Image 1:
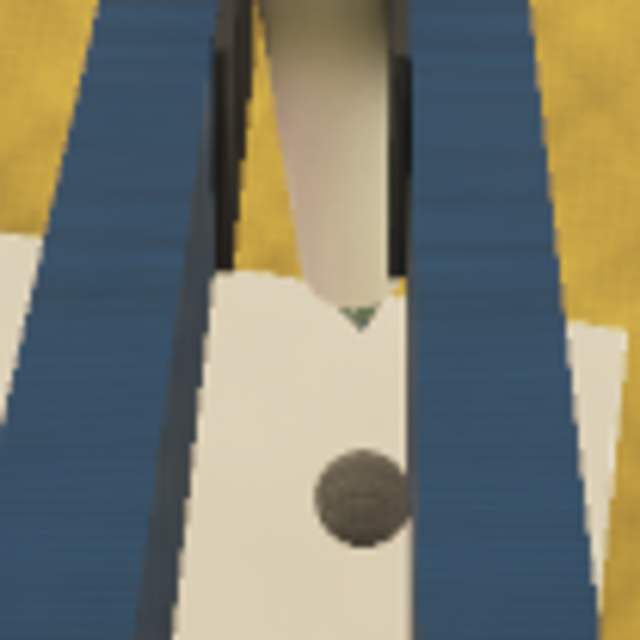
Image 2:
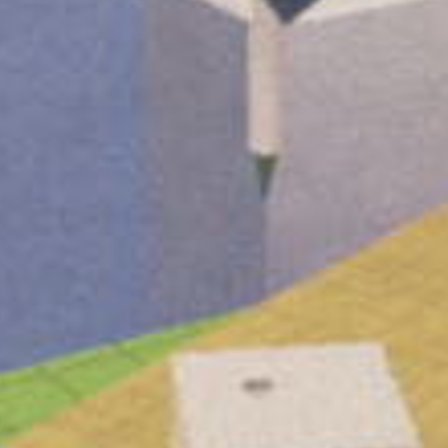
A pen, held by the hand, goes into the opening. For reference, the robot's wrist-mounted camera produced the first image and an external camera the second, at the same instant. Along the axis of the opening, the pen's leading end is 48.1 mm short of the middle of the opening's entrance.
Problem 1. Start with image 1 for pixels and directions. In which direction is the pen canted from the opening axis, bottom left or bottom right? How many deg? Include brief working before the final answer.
Bottom at x=361, y=326
30 mm back along its center line: x=341, y=157
If it were straight, that would be at x=364, y=152
The difference has a component of 22.6 px left
At about 16.25 px/mm, that's 22.6 / 16.25 = 1.4 mm
Its top leans asin(1.4 / 30) = 3° that way, so its bottom points right
Final answer: 3° right
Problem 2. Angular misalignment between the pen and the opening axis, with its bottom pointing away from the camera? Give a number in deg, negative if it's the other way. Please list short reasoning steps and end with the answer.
If it were straight, the pen would be seen about 20° from end-on
It's seen about 20° from end-on
Its top leans 20 - 20 = 0°
Final answer: 0
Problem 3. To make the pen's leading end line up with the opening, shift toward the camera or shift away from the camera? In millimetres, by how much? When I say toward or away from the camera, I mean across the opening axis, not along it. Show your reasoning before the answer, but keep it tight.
Image 1: bottom at x=361, y=326, opening at x=363, y=498
Image 2: bottom at x=264, y=200, opening at x=257, y=385
Let g be the gap along the axis, d the offset away from image 1's camera, and s the offset to the right in image 1
s ≈ -0.3 mm
In image 1 it looks 11.7 mm out along the axis: 0.29 g + 0.96 d = 11.7
In image 2 it looks 43.5 mm out along the axis: 0.9 g - 0.11 d + 0.42 s = 43.5
Solving: g = 48.2 mm, d = -2.4 mm
Final answer: 2.4 mm away
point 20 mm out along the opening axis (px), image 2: x=256, y=310
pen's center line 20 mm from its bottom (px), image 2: x=266, y=121
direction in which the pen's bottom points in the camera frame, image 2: [-0.06, 0.85, 0.52]
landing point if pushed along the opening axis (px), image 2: x=266, y=384
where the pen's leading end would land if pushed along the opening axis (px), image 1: x=358, y=524
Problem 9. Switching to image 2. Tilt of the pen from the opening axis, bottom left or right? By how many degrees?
1° left
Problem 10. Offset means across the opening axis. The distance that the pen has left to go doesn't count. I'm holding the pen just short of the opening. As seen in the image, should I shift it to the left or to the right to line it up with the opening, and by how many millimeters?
To the left, 2.3 mm
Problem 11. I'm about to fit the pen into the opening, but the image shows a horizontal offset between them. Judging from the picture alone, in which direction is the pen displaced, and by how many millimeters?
Right, 2.3 mm.
